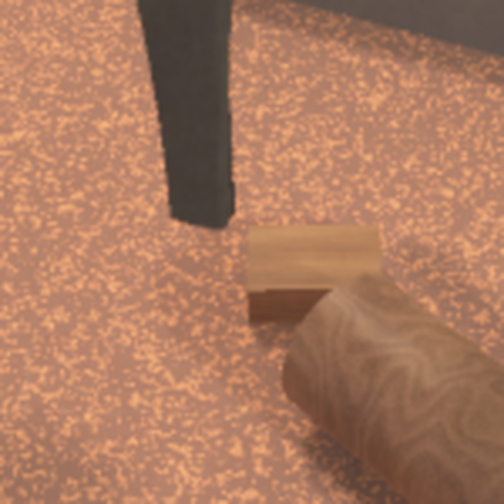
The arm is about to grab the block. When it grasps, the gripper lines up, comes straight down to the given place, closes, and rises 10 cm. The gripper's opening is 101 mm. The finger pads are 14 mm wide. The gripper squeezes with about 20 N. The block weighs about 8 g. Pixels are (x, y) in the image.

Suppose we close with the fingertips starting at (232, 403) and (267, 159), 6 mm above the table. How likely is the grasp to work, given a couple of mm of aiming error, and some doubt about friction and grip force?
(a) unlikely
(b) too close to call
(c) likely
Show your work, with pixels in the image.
Way in: clear.
The fingers overlap it by 7 mm from their tips.
Width at the pads: 26 mm
Once gripped, the pads press on it head-on.
Weight: about 8 g
Center of mass: (314, 274), 16 mm horizontally from the middle of where it's gripped
The pads can hold that.
Answer: c
